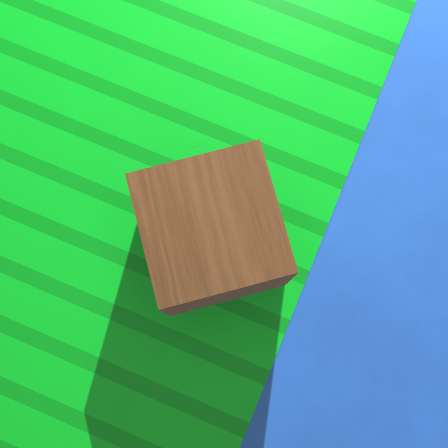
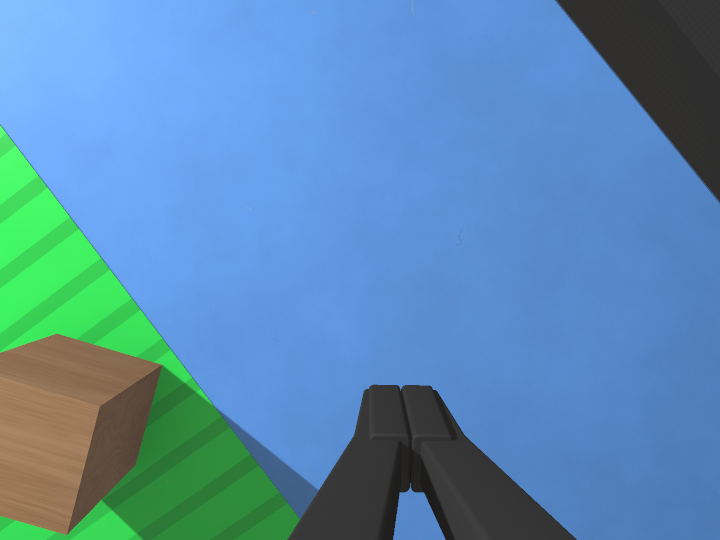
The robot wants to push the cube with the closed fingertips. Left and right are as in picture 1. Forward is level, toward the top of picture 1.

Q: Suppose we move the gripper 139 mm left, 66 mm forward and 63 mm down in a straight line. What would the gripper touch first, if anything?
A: Nothing
